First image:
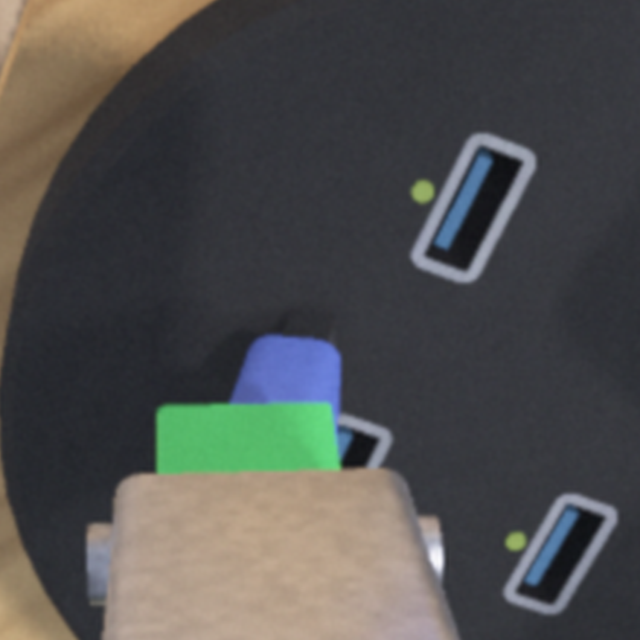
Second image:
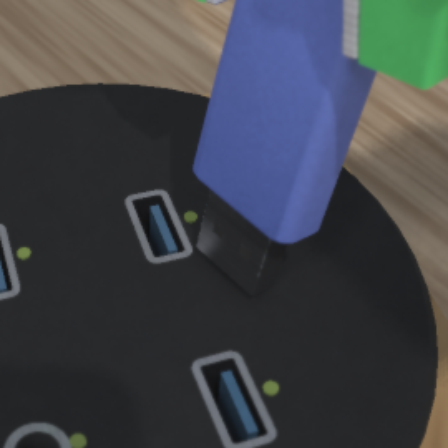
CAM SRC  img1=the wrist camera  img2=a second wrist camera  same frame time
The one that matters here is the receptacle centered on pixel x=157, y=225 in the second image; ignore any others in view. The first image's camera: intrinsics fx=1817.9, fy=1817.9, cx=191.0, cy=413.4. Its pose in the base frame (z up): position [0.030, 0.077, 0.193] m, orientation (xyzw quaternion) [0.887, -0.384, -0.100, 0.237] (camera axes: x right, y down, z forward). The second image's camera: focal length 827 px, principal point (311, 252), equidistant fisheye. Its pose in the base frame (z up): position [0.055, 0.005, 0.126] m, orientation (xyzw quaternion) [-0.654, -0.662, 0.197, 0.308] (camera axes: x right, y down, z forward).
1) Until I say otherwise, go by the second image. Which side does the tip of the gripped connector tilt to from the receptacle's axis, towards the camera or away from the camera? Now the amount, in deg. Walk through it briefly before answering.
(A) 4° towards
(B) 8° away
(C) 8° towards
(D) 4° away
Tip at (233, 266)
30 mm back along its center line: (289, 83)
If it were straight, that would be at (255, 98)
The difference has a component of 21.7 px away from the camera
At about 5.02 px/mm, that's 21.7 / 5.02 = 4.3 mm
Its back end leans asin(4.3 / 30) = 8° that way, so its tip points towards the camera
=> C
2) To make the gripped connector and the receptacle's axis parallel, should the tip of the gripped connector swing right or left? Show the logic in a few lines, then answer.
Tip at (233, 266)
30 mm back along its center line: (289, 83)
If it were straight, that would be at (255, 98)
The difference has a component of 35.2 px right
At about 8.38 px/mm, that's 35.2 / 8.38 = 4.2 mm
Its back end leans asin(4.2 / 30) = 8° that way, so its tip points left
=> right
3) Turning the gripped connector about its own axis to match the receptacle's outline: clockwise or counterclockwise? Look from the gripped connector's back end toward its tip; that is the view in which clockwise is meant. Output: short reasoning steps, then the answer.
Across its tip, its midline runs from (206, 242) to (263, 292)
Matched to the receptacle, that would run from (219, 239) to (249, 295)
So it's rolled about 22° counterclockwise
=> clockwise
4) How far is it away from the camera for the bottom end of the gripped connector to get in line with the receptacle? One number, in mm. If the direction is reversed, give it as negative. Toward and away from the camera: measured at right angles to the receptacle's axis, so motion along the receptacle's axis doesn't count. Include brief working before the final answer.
The second image: tip at (233, 266), receptacle at (157, 225)
The first image: tip at (311, 364), receptacle at (335, 478)
Let g be the gap along the axis, d the offset away from the second image's camera, and s the offset to the right in the second image
s ≈ 11.5 mm
In the second image it looks -5.7 mm out along the axis: 0.69 g + 0.72 d - 0.05 s = -5.7
In the first image it looks -0.8 mm across the axis (right is positive): -0.79 d - 0.61 s = -0.8
Solving: g = 0.8 mm, d = -7.9 mm
=> 7.9
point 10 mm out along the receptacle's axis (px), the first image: (342, 533)
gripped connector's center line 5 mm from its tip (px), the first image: (304, 389)
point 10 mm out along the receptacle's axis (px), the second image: (158, 175)
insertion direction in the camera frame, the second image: [-0.15, 0.66, 0.73]
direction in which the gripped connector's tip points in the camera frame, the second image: [-0.28, 0.75, 0.60]
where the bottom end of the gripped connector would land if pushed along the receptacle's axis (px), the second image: (233, 270)
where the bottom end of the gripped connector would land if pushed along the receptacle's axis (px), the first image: (311, 359)
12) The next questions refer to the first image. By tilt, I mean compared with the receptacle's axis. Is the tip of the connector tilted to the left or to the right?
The tip is tilted to the right.
